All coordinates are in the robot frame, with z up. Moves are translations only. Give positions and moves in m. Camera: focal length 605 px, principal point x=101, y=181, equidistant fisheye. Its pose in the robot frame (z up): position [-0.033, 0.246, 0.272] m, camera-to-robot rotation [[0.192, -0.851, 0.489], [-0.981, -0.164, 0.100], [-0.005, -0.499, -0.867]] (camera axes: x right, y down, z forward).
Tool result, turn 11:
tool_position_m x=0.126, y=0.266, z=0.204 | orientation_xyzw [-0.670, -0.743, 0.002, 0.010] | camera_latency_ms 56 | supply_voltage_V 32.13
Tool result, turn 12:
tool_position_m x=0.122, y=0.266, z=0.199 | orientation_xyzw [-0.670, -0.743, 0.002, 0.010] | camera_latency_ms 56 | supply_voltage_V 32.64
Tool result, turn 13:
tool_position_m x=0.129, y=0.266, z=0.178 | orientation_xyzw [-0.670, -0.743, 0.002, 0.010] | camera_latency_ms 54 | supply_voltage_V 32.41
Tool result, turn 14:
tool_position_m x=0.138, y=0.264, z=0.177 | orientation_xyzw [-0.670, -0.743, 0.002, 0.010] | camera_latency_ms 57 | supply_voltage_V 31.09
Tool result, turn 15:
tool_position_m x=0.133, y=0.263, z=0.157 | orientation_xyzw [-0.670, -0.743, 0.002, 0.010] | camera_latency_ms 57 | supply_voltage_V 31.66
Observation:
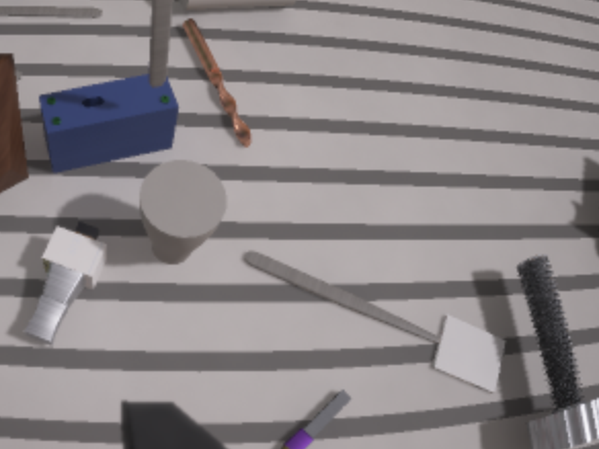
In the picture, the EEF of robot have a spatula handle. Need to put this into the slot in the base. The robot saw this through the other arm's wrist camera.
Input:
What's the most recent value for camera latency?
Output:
57 ms
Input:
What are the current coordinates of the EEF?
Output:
x=0.133, y=0.263, z=0.157
